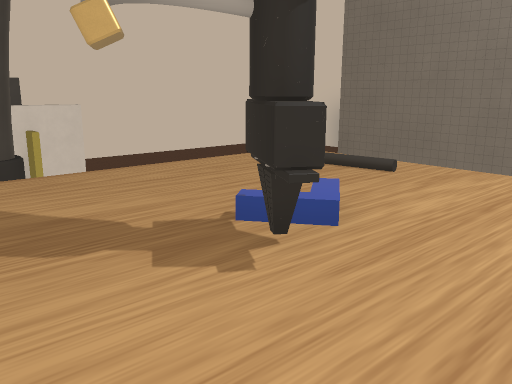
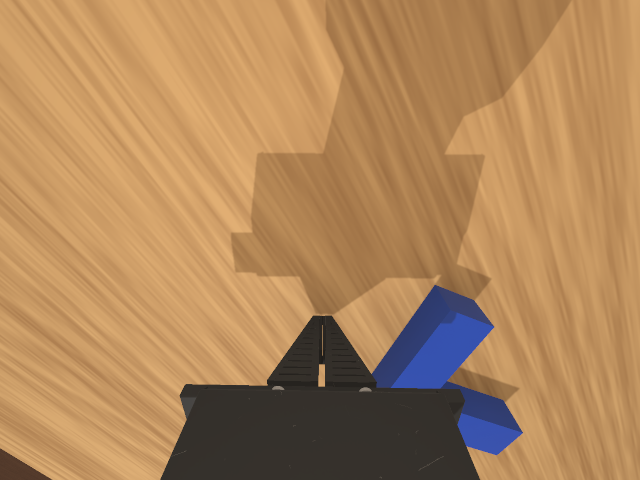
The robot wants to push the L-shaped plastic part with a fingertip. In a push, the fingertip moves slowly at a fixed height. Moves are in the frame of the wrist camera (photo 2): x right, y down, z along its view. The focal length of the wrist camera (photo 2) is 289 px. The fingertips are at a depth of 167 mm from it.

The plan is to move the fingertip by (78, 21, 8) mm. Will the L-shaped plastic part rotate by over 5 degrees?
Yes

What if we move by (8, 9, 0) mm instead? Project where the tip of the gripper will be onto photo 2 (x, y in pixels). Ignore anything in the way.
(336, 338)
